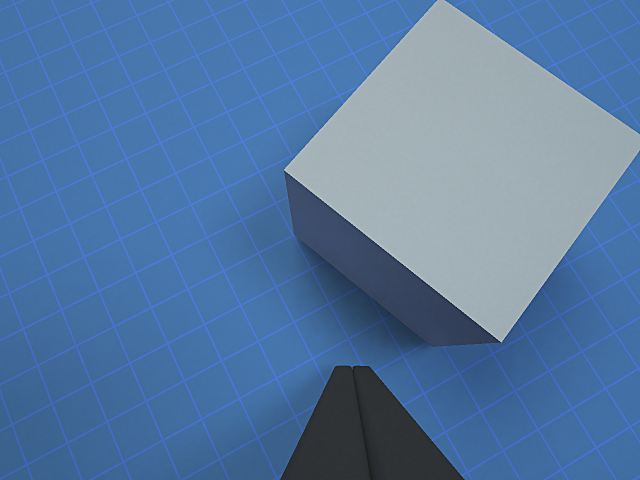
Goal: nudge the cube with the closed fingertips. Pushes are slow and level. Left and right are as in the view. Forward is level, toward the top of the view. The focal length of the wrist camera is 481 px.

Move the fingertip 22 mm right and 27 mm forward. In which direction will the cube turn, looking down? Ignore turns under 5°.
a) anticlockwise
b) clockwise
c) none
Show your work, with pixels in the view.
The push goes from [351, 376] to [432, 274].
In the view, it goes mostly up.
The center of mass is at [435, 196]. Projected to the push's height, it's at [418, 218].
The push's line passes right of the center of mass.
Pushing up, right of the center of mass, turns it counterclockwise.
Answer: a
